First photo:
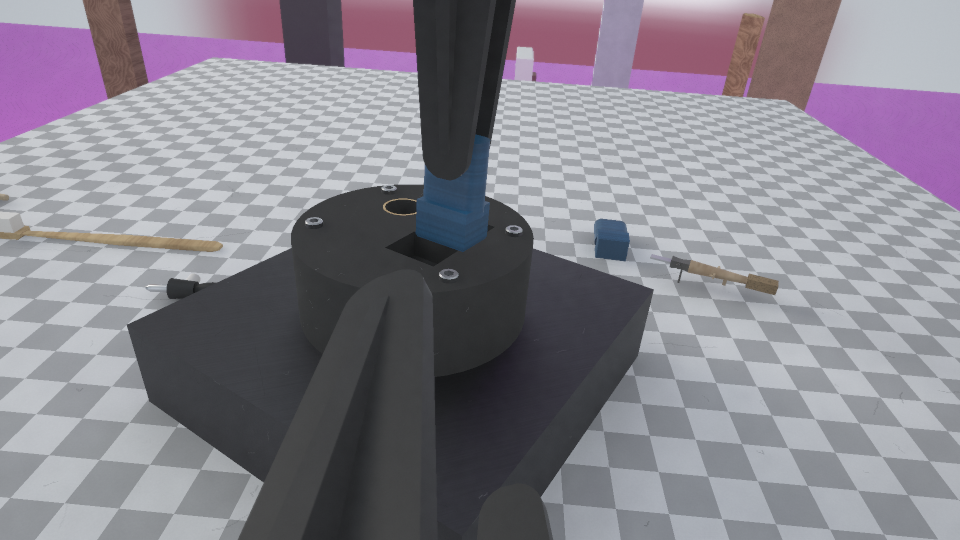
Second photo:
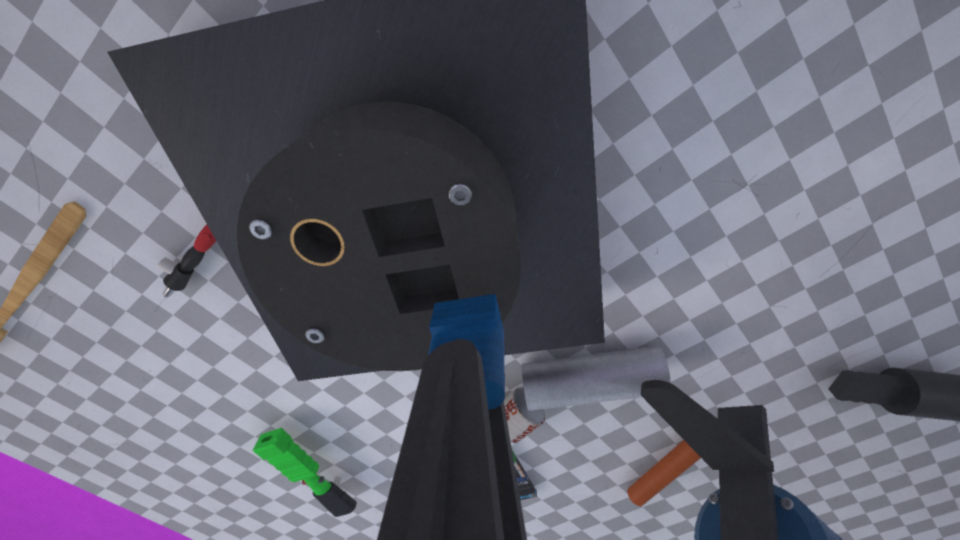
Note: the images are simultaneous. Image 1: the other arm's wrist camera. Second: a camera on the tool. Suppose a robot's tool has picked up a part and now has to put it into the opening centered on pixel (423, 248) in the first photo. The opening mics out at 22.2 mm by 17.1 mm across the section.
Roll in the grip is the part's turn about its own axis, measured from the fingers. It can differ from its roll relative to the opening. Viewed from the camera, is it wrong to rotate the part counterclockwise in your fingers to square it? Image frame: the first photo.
No
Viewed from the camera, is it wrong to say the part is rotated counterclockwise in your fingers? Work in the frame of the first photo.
Yes
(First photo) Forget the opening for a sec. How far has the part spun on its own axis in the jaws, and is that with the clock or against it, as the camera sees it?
10 degrees with the clock
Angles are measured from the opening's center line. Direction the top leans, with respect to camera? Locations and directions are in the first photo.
Away from the camera.
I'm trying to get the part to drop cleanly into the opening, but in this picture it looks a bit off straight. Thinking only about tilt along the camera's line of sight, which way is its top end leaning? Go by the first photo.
Away from the camera
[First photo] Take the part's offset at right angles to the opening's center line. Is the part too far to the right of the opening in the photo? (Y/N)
Y
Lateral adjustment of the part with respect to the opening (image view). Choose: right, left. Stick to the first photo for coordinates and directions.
Left
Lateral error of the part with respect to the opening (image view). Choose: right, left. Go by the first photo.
Right
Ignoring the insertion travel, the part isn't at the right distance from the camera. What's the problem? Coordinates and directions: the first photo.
It's too close to the camera.
